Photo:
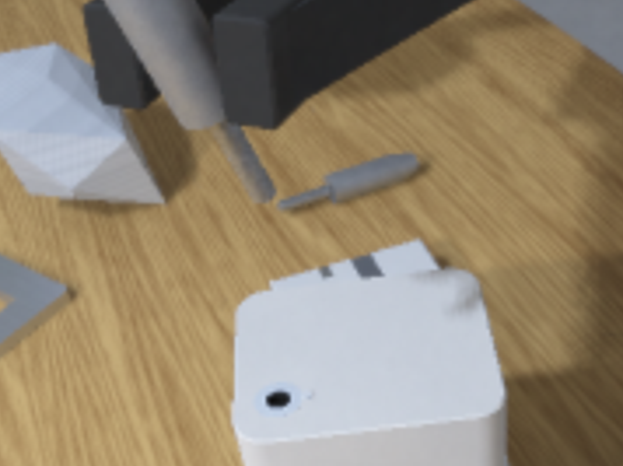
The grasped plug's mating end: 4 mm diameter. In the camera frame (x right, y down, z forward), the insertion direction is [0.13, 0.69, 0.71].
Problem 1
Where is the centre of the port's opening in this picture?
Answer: [278, 399]
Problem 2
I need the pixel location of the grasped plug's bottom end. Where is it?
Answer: [266, 197]
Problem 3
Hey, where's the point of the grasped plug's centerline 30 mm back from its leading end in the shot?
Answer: [172, 38]
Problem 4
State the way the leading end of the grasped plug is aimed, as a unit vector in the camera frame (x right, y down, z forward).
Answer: [0.38, 0.58, 0.72]
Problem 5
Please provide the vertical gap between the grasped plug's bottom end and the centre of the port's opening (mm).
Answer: 44 mm
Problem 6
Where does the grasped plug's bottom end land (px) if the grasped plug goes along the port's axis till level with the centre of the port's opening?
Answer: [307, 406]
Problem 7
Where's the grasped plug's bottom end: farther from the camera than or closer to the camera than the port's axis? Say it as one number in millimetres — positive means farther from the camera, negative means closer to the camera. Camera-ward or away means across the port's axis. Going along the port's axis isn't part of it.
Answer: -3
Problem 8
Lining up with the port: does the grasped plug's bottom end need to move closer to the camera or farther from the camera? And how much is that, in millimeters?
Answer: farther, 3 mm
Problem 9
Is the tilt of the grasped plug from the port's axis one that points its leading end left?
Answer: no
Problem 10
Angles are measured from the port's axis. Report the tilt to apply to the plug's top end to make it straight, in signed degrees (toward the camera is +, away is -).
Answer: -3°
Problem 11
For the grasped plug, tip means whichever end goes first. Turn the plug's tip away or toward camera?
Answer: toward
